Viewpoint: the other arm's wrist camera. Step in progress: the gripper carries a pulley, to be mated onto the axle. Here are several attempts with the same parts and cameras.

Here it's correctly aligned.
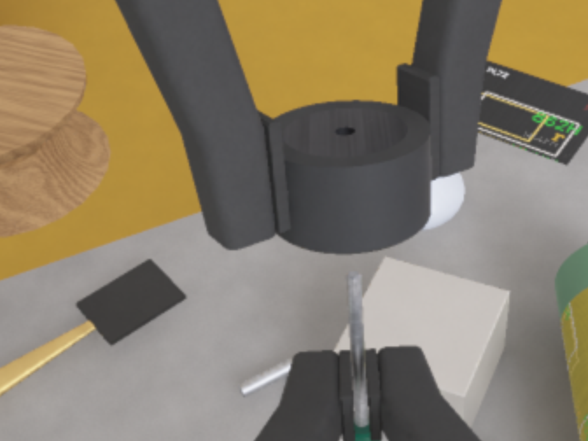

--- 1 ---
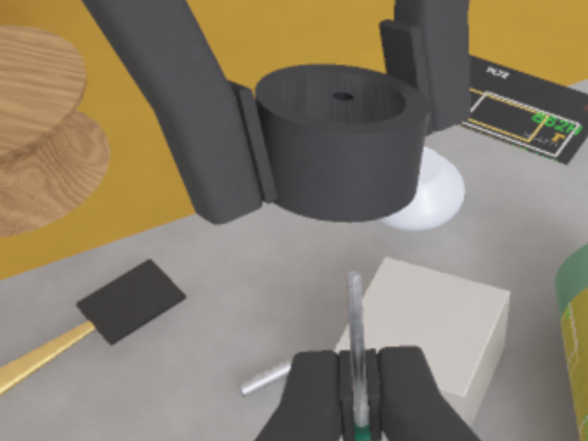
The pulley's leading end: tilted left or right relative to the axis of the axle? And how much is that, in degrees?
left, 8 deg
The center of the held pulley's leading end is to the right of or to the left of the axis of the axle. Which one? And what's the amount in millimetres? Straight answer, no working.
left, 2.5 mm
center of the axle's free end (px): [353, 273]
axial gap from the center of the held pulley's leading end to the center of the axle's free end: 19.3 mm

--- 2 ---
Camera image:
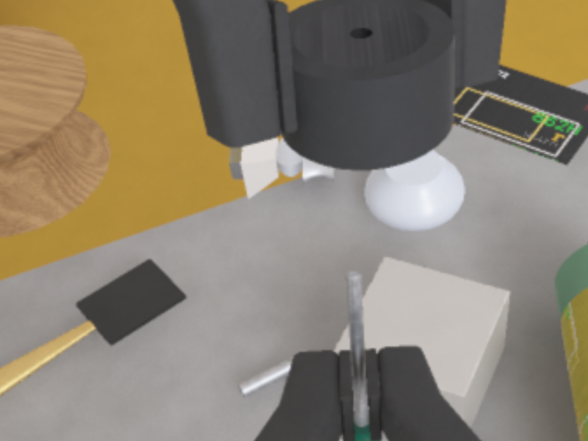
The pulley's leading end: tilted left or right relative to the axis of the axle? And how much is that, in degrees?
right, 1 deg
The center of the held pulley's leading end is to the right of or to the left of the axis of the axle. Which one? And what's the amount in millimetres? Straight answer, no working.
right, 3.9 mm
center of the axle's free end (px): [353, 273]
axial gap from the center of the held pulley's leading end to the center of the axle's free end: 31.4 mm

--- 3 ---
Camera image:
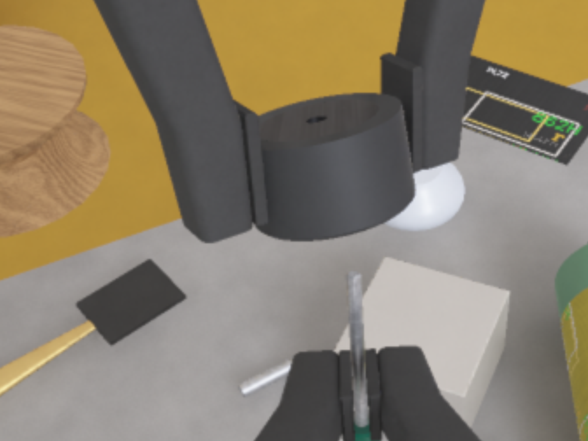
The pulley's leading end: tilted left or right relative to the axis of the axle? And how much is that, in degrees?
right, 8 deg
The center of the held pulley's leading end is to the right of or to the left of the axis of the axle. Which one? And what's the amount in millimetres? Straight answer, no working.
left, 2.7 mm
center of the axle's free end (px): [353, 273]
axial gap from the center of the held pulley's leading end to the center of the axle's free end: 15.4 mm

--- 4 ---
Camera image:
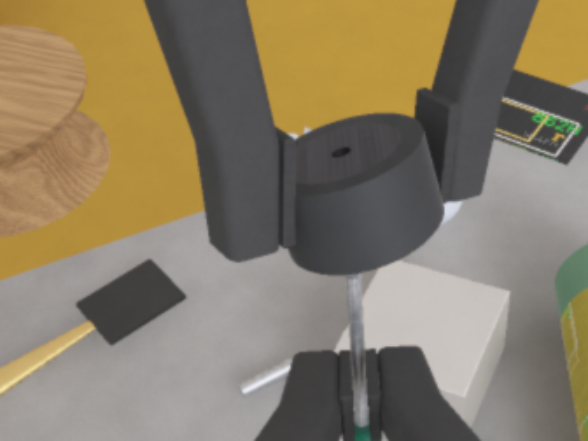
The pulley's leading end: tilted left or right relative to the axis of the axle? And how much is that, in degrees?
right, 14 deg
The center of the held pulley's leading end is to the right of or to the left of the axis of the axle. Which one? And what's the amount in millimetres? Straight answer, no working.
right, 3.1 mm
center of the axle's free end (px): [353, 273]
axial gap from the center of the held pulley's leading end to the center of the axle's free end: 9.4 mm

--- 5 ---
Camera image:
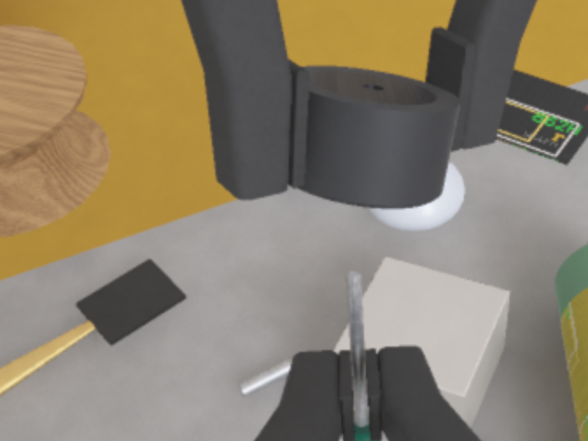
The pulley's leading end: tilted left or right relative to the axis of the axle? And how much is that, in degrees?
left, 11 deg
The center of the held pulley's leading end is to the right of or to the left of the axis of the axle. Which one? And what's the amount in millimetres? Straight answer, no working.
right, 2.1 mm
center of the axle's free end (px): [353, 273]
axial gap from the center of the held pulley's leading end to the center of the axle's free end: 21.1 mm

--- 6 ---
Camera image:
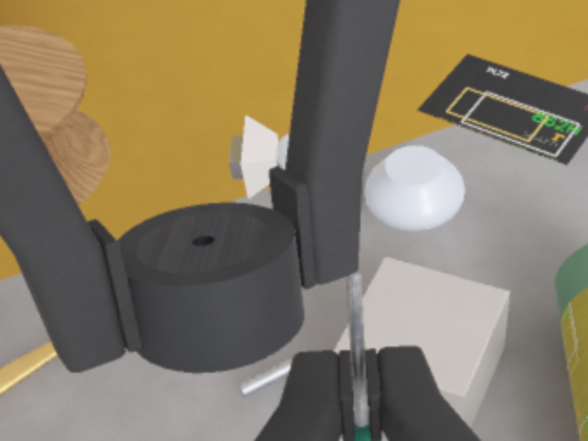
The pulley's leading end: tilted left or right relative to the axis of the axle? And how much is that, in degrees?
right, 1 deg
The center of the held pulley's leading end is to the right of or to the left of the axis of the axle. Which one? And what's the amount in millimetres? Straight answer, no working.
left, 25.9 mm
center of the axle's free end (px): [353, 273]
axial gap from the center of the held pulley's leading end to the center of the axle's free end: 2.3 mm

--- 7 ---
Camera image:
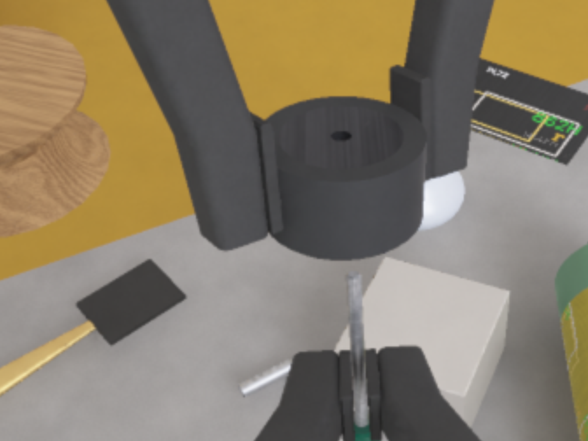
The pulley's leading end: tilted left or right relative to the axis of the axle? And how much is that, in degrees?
left, 2 deg
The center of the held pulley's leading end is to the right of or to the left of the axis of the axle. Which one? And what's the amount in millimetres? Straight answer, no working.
left, 1.3 mm
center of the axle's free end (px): [353, 273]
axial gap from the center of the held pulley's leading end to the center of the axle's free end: 12.0 mm
